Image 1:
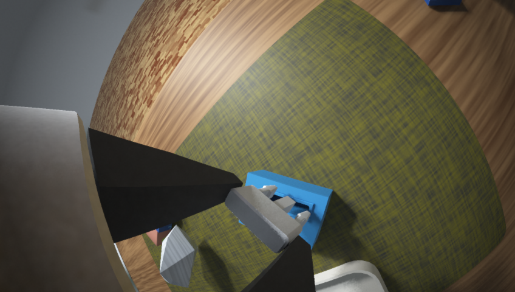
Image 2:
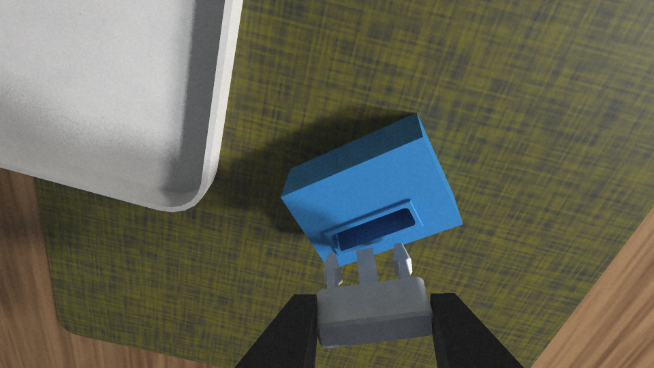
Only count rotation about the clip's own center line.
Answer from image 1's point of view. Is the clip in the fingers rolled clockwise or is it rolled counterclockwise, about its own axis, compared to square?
counterclockwise
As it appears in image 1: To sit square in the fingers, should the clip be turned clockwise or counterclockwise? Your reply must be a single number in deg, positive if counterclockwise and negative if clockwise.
-5
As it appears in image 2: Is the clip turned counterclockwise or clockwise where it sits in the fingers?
counterclockwise
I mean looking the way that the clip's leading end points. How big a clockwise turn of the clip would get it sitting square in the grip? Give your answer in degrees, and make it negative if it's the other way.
5
